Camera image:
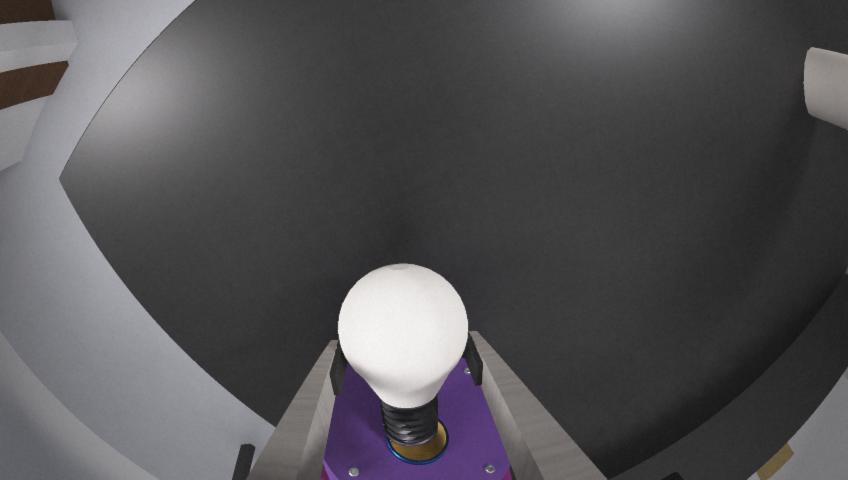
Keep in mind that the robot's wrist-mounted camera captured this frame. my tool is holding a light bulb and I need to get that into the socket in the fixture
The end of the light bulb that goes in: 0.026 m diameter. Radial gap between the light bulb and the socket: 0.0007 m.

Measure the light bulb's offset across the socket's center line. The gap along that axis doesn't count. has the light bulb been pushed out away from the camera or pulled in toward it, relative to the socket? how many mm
pushed out away from the camera, 1.0 mm
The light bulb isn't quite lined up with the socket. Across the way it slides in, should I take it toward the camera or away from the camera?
toward
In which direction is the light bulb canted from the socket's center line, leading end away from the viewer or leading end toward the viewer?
Toward
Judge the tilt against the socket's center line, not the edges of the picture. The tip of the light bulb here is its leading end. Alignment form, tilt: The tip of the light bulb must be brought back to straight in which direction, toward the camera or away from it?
The tip must be brought back 13° away from the camera.
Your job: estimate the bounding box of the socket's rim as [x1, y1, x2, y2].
[389, 412, 445, 460]
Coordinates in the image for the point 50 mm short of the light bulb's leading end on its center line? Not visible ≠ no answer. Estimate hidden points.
[404, 341]
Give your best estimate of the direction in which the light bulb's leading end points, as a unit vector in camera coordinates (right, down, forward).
[0.04, 0.98, 0.22]
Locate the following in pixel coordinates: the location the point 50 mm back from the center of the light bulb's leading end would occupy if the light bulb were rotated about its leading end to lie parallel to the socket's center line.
[426, 364]
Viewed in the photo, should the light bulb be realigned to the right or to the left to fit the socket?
Right
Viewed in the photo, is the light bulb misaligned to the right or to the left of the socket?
Left
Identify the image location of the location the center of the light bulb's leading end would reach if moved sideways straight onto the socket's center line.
[418, 432]
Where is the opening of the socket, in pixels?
[417, 435]
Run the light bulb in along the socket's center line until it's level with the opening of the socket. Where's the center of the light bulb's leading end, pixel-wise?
[410, 432]
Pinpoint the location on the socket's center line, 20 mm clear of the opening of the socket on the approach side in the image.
[423, 415]
